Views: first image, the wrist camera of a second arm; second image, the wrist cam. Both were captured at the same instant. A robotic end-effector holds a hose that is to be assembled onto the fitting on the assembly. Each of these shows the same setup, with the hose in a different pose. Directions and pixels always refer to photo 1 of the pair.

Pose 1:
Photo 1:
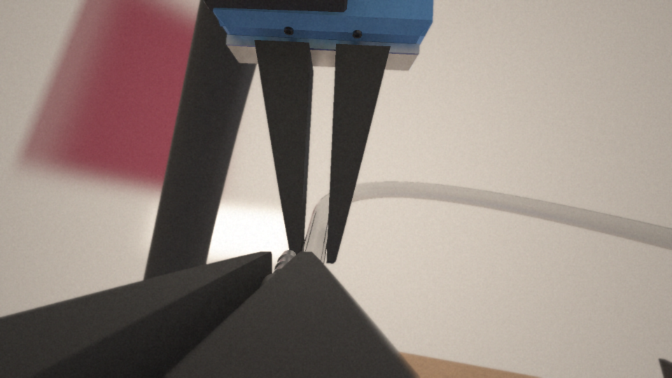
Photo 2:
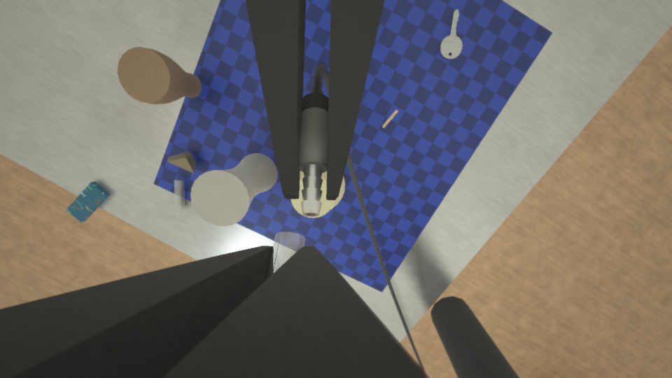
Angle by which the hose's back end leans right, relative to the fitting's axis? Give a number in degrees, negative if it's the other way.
1.7

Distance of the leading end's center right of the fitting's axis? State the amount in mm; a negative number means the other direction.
11

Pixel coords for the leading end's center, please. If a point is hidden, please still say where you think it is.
(311, 265)

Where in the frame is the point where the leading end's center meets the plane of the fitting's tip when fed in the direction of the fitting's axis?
(309, 274)

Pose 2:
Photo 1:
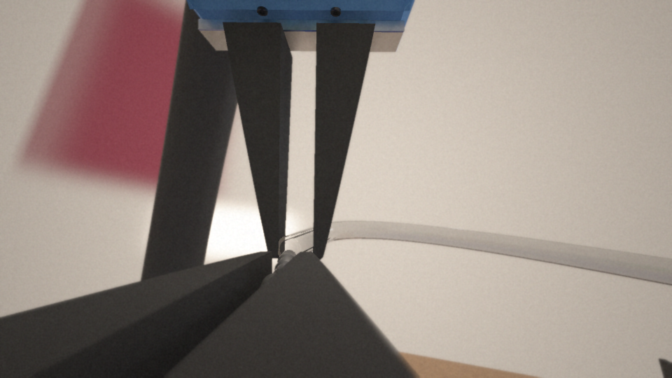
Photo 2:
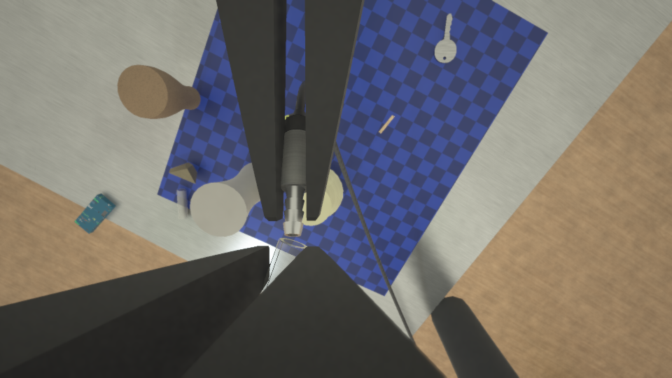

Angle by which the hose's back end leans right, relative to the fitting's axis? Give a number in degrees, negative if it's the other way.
23.9

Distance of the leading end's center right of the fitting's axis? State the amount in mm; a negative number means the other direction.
-1

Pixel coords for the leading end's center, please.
(288, 249)

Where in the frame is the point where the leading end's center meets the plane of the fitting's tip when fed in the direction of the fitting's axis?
(287, 253)

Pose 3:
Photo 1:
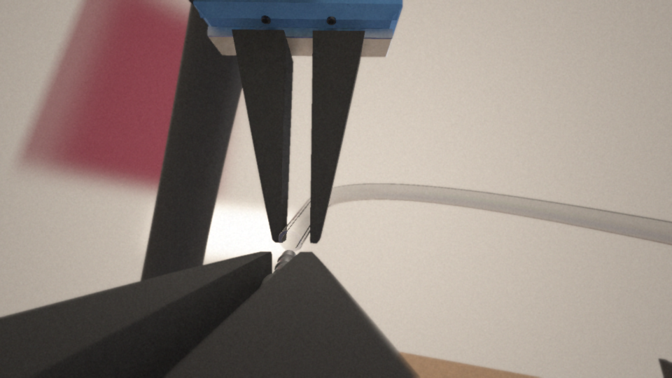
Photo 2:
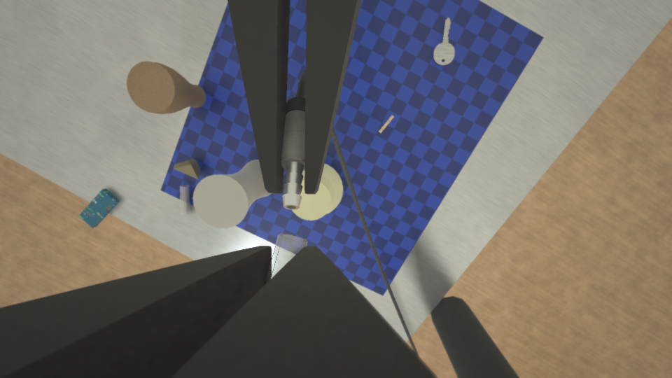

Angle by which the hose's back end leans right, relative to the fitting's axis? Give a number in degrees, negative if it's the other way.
9.9

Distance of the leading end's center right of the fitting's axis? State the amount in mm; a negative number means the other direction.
-2

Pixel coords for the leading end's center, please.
(290, 241)

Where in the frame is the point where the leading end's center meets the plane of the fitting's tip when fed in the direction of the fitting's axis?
(285, 256)
